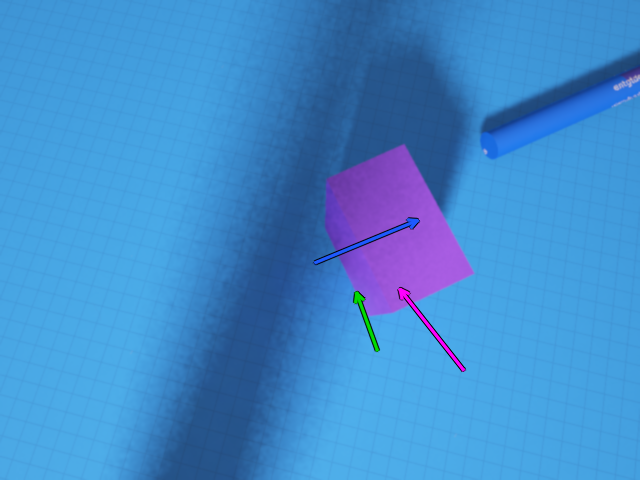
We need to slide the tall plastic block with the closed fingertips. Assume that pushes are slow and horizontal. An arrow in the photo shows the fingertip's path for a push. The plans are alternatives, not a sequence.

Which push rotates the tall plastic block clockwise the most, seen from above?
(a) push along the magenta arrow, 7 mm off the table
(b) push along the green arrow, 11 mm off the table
(b)
